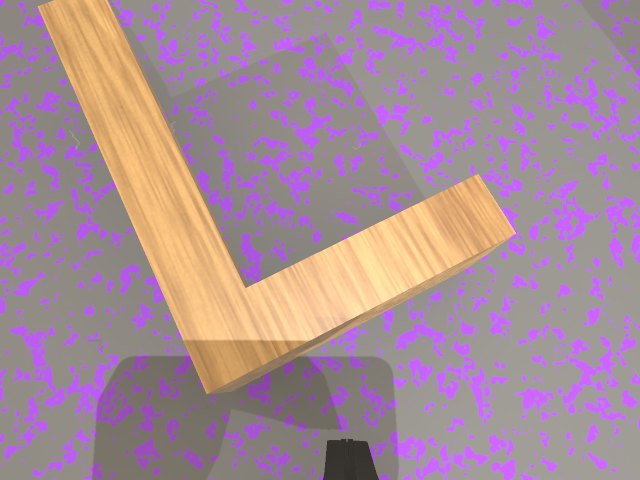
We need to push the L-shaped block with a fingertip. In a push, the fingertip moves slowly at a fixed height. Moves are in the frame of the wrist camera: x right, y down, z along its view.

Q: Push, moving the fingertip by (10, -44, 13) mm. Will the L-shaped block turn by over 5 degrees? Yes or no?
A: Yes
